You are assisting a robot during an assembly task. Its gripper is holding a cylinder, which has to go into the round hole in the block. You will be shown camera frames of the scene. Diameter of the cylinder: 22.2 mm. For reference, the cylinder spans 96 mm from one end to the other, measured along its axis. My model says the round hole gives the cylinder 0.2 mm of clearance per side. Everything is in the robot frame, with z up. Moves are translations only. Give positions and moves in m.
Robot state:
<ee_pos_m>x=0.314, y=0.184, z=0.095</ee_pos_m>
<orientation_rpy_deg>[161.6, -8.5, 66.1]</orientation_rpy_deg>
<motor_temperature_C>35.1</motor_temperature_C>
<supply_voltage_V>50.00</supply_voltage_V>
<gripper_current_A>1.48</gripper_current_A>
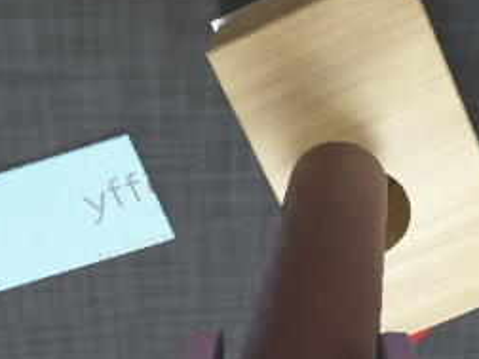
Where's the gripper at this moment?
x=0.314, y=0.184, z=0.095
